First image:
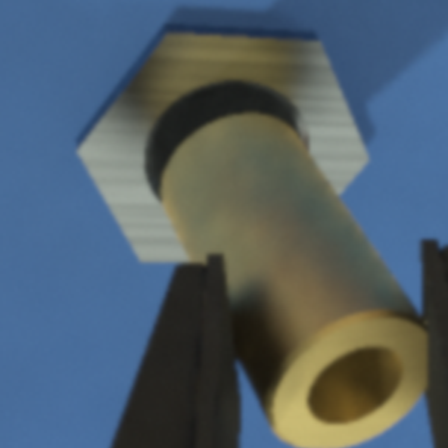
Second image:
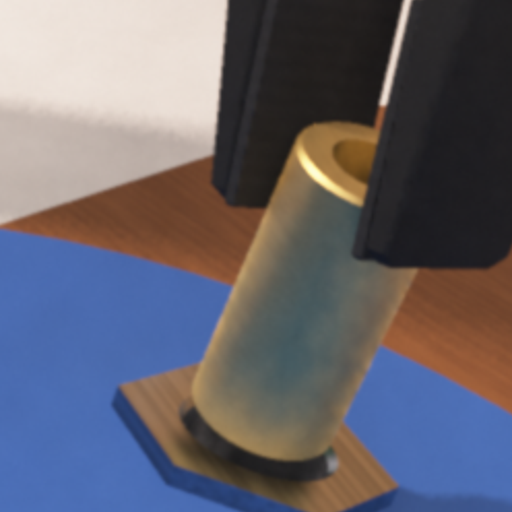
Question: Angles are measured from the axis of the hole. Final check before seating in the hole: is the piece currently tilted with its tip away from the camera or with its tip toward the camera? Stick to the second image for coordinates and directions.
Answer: It is tilted with its tip 11° away from the camera.
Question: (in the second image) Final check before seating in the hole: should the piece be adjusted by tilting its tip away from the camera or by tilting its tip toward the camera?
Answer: It should be adjusted by tilting its tip 11° toward the camera.
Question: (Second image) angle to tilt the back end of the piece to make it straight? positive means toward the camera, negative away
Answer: -11°
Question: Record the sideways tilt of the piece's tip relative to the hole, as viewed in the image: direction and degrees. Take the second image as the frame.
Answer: Left, 2°
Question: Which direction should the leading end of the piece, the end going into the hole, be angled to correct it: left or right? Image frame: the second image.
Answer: right
